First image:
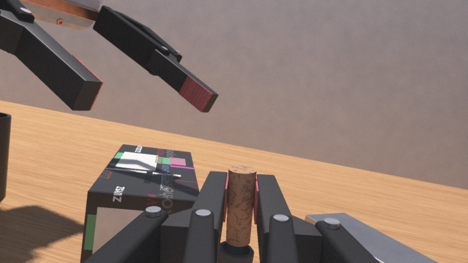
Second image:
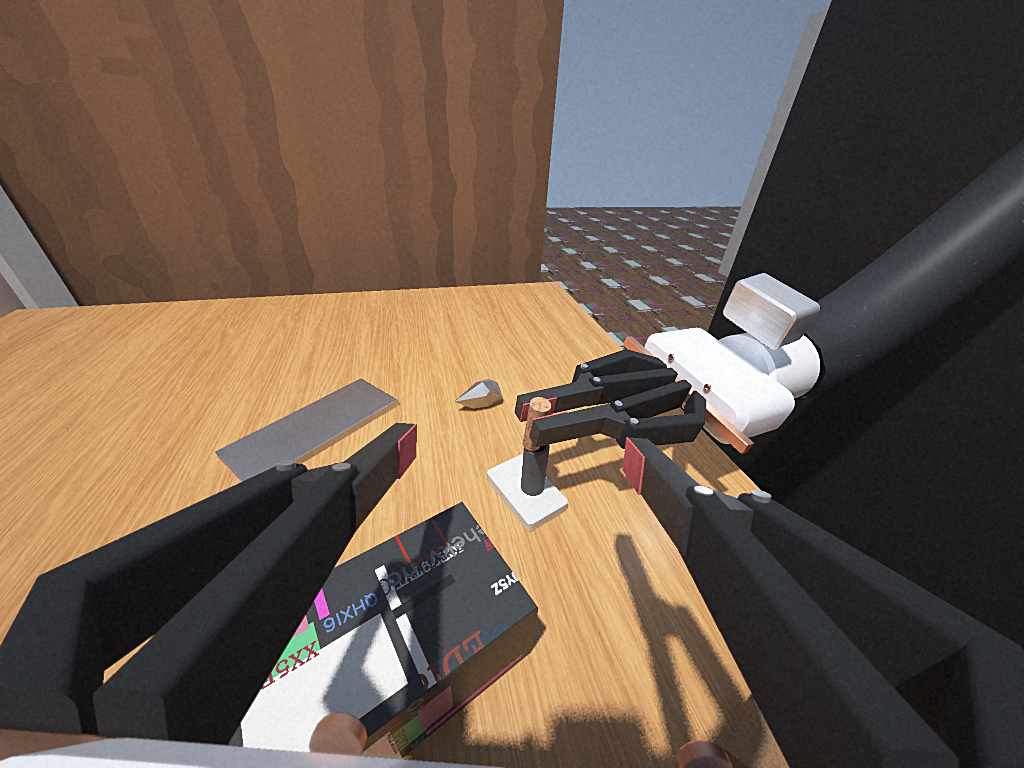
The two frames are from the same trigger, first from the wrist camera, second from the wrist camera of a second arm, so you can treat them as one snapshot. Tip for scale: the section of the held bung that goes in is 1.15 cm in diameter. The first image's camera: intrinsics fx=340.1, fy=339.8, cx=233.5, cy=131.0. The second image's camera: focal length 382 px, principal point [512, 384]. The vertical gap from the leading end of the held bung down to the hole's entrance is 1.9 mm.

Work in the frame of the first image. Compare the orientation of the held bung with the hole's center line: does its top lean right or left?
left

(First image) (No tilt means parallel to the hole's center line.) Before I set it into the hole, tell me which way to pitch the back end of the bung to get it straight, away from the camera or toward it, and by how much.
Away from the camera by 3°

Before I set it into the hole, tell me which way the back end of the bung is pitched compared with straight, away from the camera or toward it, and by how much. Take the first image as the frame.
Toward the camera by 3°

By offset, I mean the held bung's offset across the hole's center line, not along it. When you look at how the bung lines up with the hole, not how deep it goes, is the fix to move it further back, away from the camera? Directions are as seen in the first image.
No

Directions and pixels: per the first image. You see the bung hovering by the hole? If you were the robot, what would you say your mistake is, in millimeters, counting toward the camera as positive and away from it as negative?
-4 mm
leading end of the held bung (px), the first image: [238, 240]
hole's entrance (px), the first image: [236, 248]
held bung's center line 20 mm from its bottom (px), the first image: [240, 198]
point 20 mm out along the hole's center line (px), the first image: [243, 205]
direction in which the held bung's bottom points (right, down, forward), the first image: [-0.06, 0.98, 0.18]
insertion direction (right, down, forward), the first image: [-0.16, 0.98, 0.13]
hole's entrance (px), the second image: [536, 445]
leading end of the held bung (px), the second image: [531, 444]
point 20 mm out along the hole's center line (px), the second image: [539, 420]
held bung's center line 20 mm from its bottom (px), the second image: [536, 421]
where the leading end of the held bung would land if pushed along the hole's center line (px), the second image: [531, 446]
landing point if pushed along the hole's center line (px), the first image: [237, 244]

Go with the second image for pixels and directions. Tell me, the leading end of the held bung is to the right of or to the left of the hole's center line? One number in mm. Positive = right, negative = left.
-4

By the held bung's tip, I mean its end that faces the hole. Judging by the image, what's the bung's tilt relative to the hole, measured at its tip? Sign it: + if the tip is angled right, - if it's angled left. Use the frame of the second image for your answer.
-5°

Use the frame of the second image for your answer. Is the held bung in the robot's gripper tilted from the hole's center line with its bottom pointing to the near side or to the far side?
far side

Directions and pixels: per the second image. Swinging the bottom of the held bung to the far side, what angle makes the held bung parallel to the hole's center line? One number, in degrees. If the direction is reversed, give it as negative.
-4
